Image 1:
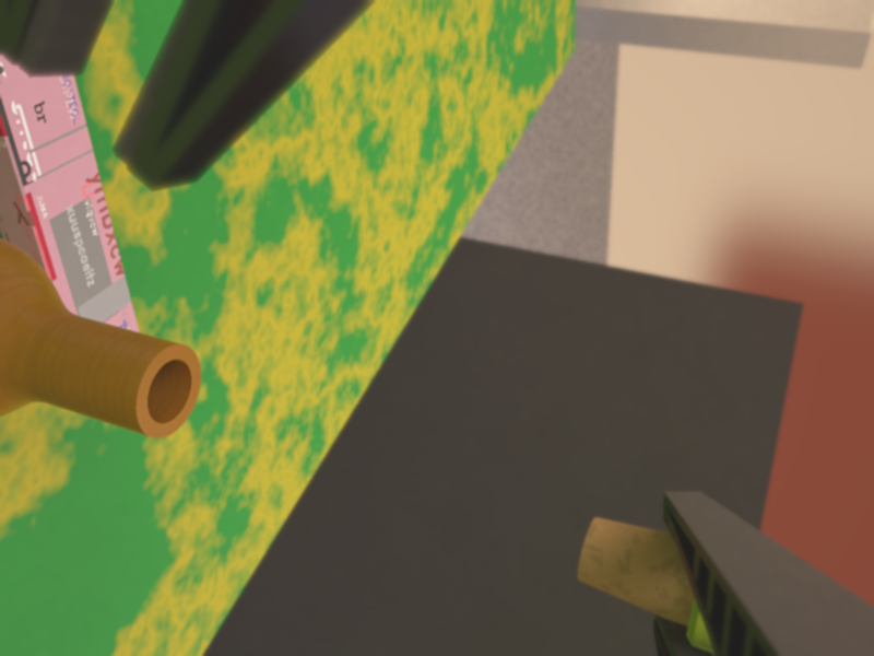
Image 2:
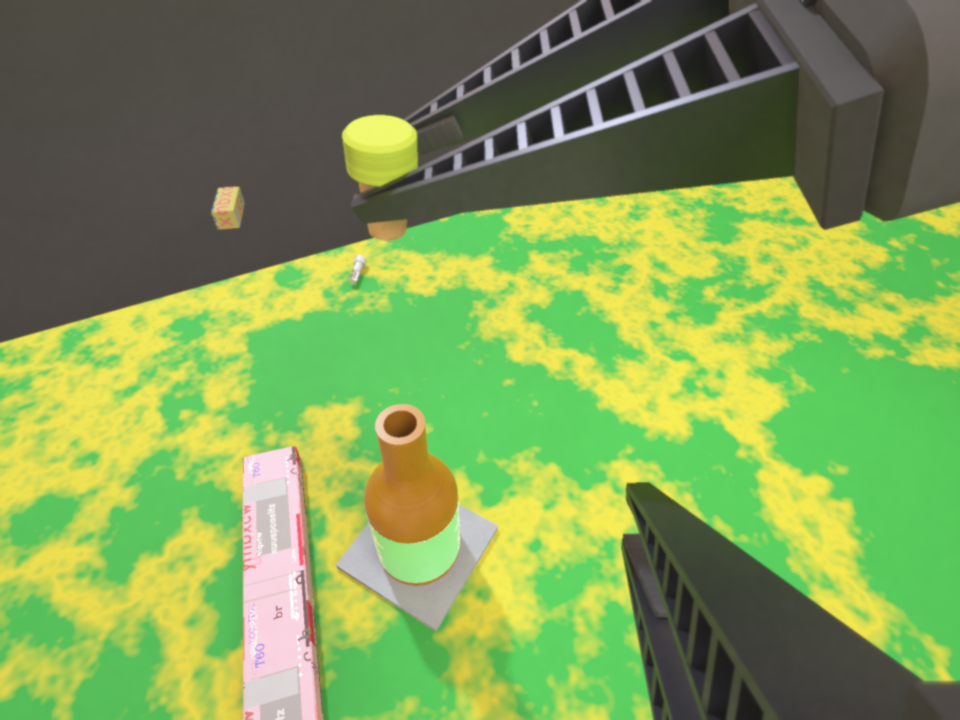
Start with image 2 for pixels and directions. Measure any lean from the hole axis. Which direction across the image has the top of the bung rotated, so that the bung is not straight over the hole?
Right

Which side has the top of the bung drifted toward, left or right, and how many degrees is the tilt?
Right, 2°

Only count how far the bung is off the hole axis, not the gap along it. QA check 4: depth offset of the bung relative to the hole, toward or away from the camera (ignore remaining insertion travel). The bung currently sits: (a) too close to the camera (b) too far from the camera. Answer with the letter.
b

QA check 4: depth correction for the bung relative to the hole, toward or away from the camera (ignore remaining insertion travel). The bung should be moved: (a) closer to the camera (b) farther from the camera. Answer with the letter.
a

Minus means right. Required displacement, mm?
4.4 mm

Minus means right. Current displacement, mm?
-4.4 mm
